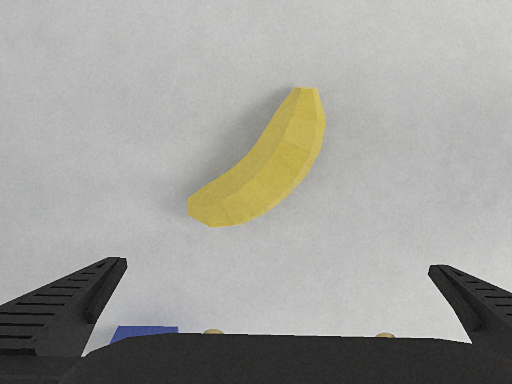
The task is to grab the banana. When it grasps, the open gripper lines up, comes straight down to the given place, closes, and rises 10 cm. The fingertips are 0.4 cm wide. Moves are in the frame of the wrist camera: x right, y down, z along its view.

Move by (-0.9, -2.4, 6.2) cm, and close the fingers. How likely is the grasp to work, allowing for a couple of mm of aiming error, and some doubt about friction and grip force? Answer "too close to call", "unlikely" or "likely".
unlikely
